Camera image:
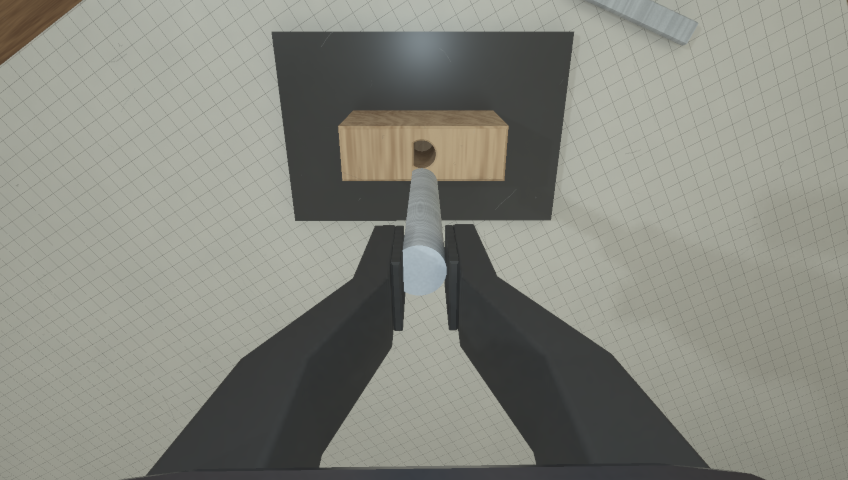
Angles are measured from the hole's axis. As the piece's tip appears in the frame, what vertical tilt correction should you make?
Tip tilted up
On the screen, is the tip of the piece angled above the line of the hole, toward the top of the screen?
No
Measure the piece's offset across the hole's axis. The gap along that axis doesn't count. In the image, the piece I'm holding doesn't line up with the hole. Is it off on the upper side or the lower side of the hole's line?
lower
